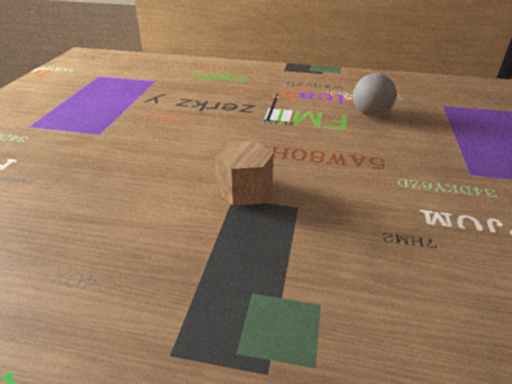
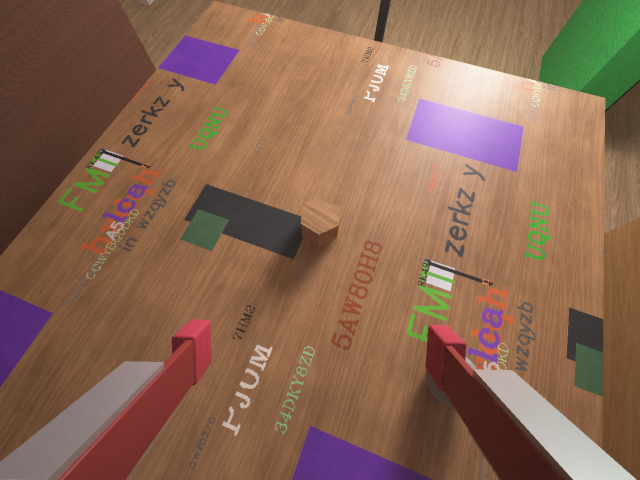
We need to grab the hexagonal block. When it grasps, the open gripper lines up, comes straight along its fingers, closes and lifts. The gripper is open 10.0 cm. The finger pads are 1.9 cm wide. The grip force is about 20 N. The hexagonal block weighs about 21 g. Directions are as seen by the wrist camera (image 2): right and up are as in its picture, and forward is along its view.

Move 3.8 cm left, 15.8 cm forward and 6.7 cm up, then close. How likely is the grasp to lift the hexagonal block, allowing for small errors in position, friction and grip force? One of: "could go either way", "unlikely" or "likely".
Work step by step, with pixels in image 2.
Open fingertips: (230, 220) and (331, 222)
Their height above the table: 2.0 cm
Way in: a finger hits the hexagonal block at (332, 228).
Answer: unlikely
